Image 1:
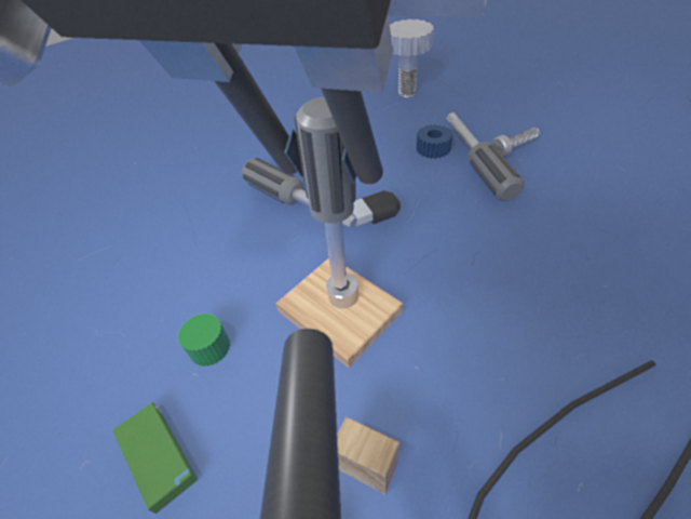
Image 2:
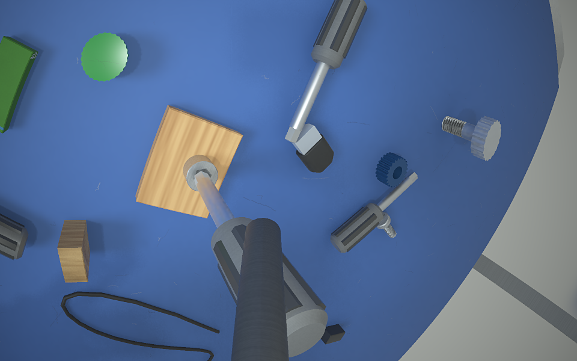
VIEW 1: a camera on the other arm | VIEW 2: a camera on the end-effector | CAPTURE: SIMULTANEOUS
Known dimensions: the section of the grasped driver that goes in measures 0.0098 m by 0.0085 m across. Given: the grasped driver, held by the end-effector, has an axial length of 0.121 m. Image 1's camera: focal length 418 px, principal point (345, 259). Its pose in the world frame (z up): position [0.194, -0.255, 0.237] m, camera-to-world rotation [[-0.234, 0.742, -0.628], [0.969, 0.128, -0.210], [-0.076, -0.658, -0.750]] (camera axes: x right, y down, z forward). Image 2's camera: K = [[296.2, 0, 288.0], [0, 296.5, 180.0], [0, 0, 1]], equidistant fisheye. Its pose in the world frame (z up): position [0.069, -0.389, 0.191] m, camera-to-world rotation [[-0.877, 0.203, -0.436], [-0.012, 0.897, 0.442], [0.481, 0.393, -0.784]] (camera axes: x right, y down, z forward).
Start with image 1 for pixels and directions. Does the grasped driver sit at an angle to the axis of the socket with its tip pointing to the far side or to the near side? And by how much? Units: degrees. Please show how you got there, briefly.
If it were straight, the grasped driver would be seen about 38° from end-on
It's seen about 37° from end-on
Its rear end leans 38 - 37 = 1° to the near side, so its tip points to the far side
Final answer: far side, 1°
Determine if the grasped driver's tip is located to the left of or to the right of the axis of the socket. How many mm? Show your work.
Tip at (339, 283), socket at (342, 284)
Gap along the axis ≈ 3.0 mm
Pushed straight in, it lands at (339, 286)
Its miss has a component of 2.3 px left
Scale that way ≈ 1.55 px/mm
Offset = 2.3 / 1.55 = 1.5 mm
Final answer: left, 1.5 mm
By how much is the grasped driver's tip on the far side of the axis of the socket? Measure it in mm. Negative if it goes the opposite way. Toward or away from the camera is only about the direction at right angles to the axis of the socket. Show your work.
Image 1: tip at (339, 283), socket at (342, 284)
Image 2: tip at (200, 177), socket at (202, 177)
Let g be the gap along the axis, d the offset away from image 1's camera, and s the offset to the right in image 1
s ≈ -1.5 mm
In image 1 it looks 0.9 mm out along the axis: 0.62 g + 0.79 d = 0.9
In image 2 it looks -1.1 mm across the axis (right is positive): 1.0 d - 0.03 s = -1.1
Solving: g = 2.9 mm, d = -1.1 mm
Final answer: -1.1
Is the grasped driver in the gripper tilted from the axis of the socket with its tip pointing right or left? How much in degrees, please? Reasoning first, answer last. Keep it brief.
Tip at (339, 283)
50 mm back along its center line: (334, 227)
If it were straight, that would be at (331, 226)
The difference has a component of 2.5 px right
At about 1.83 px/mm, that's 2.5 / 1.83 = 1.4 mm
Its rear end leans asin(1.4 / 50) = 2° that way, so its tip points left
Final answer: left, 2°
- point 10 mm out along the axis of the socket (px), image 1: (340, 274)
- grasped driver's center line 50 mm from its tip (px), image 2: (225, 221)
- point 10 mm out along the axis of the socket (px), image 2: (206, 183)
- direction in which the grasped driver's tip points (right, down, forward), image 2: [-0.48, -0.42, 0.77]
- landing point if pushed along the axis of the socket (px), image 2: (199, 176)
